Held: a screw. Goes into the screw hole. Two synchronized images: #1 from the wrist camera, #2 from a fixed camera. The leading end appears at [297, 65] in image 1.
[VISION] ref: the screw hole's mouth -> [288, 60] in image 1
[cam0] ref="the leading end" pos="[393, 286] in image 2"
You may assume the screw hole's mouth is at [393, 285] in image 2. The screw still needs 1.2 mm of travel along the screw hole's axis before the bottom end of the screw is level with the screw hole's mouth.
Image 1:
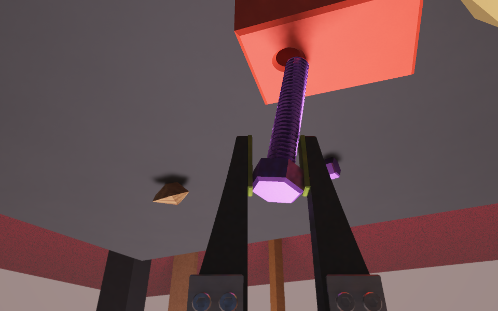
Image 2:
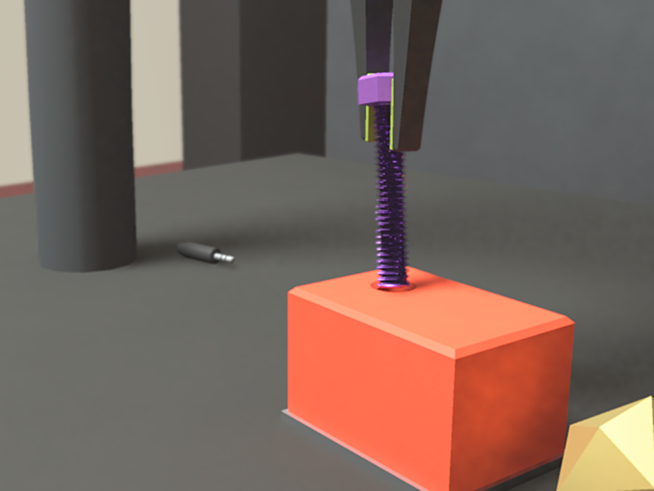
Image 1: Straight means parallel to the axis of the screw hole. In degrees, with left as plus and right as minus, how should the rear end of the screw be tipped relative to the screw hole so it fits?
-11°
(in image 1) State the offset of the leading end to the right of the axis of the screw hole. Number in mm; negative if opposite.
4.0
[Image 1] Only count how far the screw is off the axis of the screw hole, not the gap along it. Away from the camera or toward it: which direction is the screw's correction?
Toward the camera.
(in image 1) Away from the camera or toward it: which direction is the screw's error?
Away from the camera.
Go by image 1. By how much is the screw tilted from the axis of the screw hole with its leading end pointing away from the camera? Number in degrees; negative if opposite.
4
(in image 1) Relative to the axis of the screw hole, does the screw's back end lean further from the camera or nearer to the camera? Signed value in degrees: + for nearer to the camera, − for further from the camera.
4
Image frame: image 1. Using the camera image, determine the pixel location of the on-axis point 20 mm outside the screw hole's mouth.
[291, 90]
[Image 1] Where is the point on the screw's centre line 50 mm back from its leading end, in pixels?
[283, 144]
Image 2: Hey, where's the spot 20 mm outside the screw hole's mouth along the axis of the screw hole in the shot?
[395, 230]
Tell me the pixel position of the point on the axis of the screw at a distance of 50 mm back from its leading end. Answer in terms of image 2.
[390, 142]
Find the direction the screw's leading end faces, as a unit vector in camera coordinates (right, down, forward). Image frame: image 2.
[0.03, 1.00, 0.05]
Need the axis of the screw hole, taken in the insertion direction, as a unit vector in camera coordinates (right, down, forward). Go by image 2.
[-0.01, 0.97, 0.24]
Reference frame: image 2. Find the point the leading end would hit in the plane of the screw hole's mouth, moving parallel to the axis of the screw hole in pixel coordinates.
[393, 289]
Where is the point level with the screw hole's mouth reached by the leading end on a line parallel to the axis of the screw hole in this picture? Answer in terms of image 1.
[297, 63]
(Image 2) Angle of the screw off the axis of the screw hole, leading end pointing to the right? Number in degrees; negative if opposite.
3
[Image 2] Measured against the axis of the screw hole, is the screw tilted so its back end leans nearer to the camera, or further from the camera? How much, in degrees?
Further, 11 degrees
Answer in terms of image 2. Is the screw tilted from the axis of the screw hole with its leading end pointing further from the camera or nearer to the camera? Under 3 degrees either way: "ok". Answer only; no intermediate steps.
Nearer
